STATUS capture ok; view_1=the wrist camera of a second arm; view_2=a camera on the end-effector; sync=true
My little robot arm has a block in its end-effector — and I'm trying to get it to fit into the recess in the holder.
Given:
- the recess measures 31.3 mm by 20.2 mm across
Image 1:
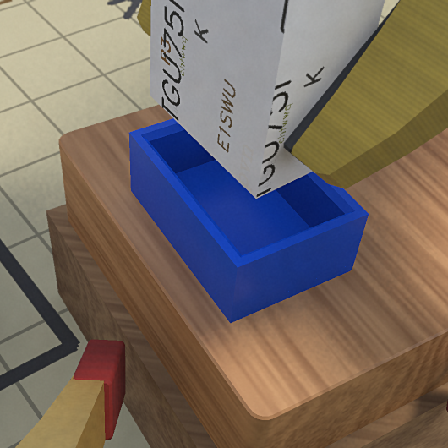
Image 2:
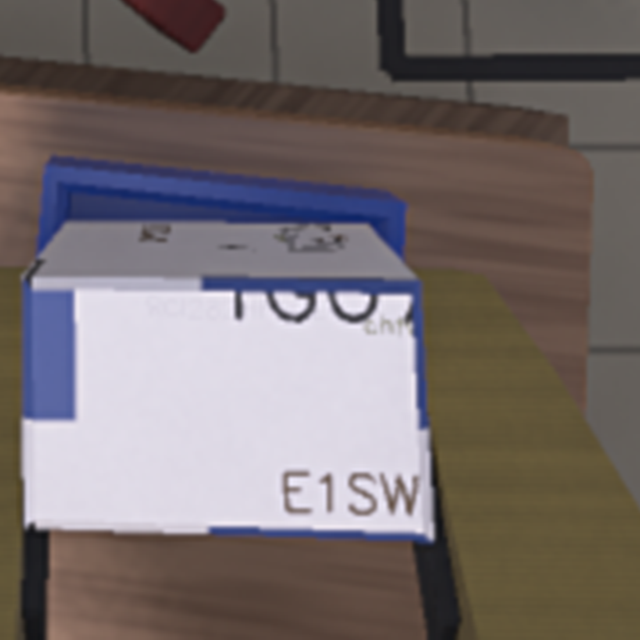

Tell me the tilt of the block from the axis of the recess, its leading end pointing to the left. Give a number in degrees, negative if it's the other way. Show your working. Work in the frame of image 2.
Leading end at (217, 315)
30 mm back along its center line: (220, 383)
If it were straight, that would be at (235, 385)
The difference has a component of 14.9 px to the left
At about 13.46 px/mm, that's 14.9 / 13.46 = 1.1 mm
Its rear end leans asin(1.1 / 30) = 2° that way, so its leading end points to the right
Answer: -2
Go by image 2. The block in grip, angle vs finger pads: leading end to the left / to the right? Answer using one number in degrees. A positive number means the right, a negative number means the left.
3
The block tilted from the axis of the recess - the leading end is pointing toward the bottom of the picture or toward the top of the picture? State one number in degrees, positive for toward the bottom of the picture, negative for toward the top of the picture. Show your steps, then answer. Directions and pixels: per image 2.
Leading end at (217, 315)
30 mm back along its center line: (220, 383)
If it were straight, that would be at (235, 385)
The difference has a component of 2.4 px toward the top of the picture
At about 13.98 px/mm, that's 2.4 / 13.98 = 0.2 mm
Its rear end leans asin(0.2 / 30) = 0° that way
Answer: 0
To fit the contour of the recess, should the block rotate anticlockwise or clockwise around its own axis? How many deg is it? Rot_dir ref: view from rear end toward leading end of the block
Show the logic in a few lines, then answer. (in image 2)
Across its leading end, its midline runs from (77, 313) to (361, 318)
Matched to the recess, that would run from (77, 298) to (361, 333)
So it's rolled about 6° anticlockwise
Answer: 6° clockwise
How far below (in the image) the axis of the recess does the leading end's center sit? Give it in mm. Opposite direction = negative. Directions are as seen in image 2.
-1.4
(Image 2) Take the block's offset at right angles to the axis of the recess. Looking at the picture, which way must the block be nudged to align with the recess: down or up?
Down
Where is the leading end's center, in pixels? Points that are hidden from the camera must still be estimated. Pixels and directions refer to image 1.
(242, 129)
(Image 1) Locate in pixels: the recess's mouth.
(244, 171)
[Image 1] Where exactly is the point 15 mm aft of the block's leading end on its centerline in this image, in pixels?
(253, 47)
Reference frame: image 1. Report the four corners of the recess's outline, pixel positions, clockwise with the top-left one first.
(148, 136), (245, 105), (346, 209), (242, 250)
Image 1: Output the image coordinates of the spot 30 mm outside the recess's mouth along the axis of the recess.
(263, 7)
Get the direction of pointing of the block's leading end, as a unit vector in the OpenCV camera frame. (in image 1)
[-0.07, 0.61, 0.79]
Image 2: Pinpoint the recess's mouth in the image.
(214, 313)
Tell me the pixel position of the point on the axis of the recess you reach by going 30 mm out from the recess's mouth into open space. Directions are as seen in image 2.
(229, 377)
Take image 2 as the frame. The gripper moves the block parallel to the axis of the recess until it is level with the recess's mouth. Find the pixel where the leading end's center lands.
(213, 299)
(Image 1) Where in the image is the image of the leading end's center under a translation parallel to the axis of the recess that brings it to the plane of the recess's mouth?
(237, 174)
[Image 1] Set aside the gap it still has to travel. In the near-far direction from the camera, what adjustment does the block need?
Move it farther from the camera.
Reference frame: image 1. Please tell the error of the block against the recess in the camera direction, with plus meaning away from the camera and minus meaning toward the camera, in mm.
-0.9 mm
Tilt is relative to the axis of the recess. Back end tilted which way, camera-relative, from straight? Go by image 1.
Toward the camera.
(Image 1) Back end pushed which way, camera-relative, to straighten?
Away from the camera.
